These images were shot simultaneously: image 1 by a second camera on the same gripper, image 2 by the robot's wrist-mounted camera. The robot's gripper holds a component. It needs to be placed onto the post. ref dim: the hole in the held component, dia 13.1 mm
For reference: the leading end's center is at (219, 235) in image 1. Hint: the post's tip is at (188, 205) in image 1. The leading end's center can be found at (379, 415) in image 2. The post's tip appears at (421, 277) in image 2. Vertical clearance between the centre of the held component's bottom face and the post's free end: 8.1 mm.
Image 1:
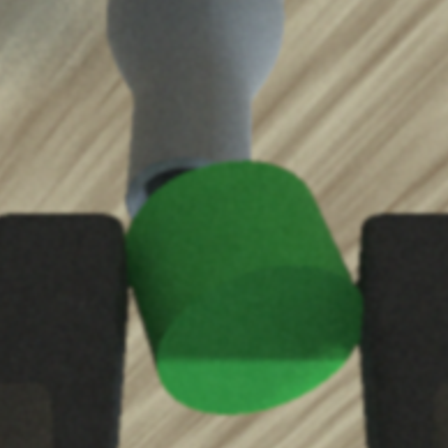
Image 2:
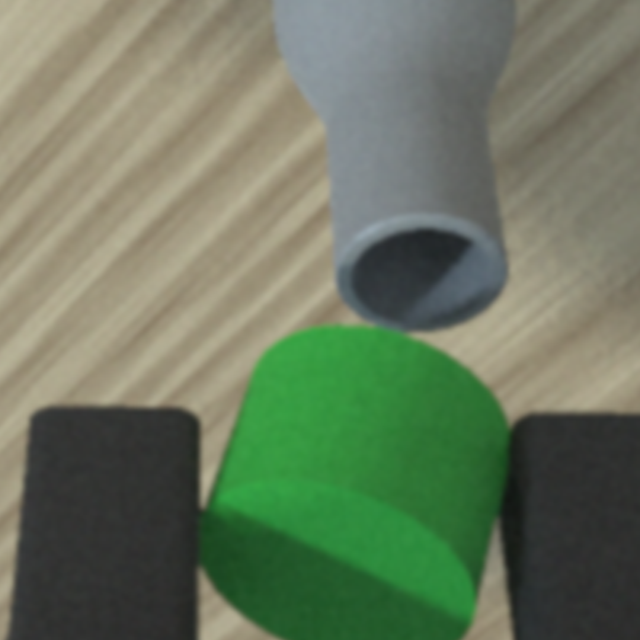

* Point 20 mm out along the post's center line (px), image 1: (181, 375)
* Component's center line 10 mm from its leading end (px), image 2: (342, 541)
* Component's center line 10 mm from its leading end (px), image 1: (253, 320)
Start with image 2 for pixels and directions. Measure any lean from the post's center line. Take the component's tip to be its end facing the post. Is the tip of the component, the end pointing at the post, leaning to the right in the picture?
Yes
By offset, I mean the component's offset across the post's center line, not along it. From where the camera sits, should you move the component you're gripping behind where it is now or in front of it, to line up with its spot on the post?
In front
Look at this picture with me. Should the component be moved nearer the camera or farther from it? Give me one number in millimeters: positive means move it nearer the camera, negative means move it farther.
+4 mm
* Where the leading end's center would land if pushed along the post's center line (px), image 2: (372, 319)
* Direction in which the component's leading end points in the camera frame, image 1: [-0.28, -0.68, 0.67]
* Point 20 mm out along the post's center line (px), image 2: (447, 532)
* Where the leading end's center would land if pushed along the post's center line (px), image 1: (220, 171)
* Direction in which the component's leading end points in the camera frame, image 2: [0.29, -0.60, 0.75]
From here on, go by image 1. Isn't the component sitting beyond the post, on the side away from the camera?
No
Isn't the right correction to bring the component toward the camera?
No
